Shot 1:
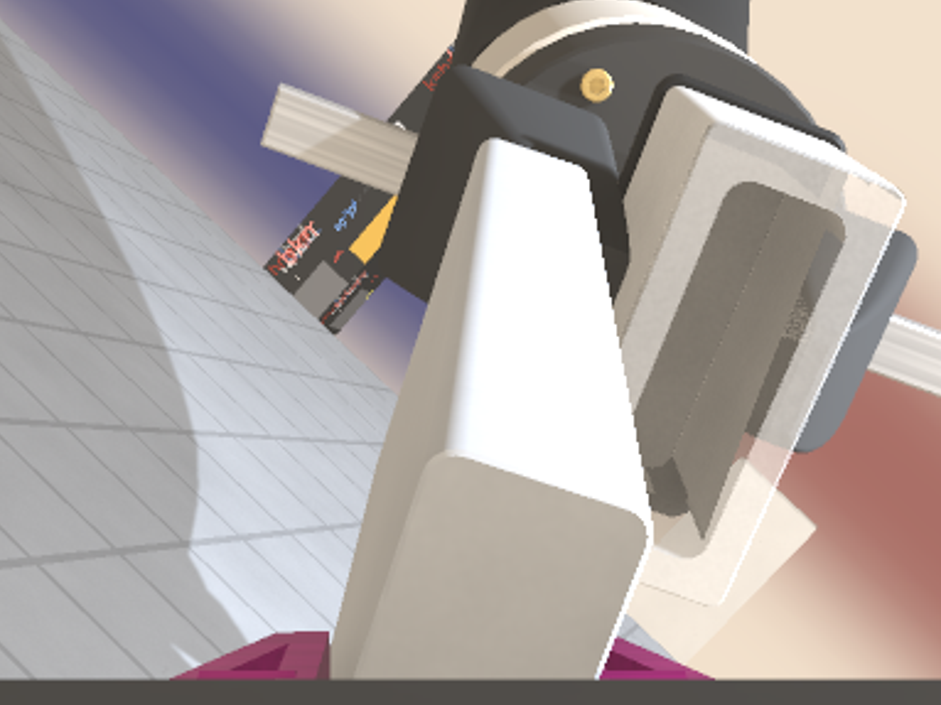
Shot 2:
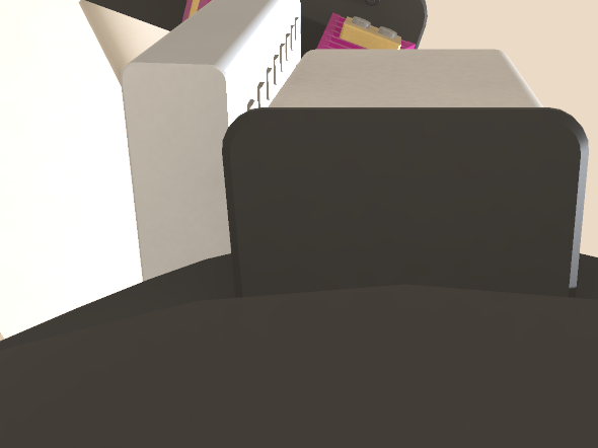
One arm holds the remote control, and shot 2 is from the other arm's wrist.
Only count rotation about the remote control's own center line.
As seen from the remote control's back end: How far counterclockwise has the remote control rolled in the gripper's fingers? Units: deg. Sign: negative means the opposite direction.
-18
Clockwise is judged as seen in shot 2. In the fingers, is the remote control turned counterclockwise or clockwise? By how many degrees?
Counterclockwise, 18°
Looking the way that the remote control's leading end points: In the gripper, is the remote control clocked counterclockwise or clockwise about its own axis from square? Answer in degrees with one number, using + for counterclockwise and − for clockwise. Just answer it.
-18
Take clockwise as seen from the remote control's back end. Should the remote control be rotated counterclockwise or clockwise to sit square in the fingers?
Counterclockwise
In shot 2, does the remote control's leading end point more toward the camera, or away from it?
Toward
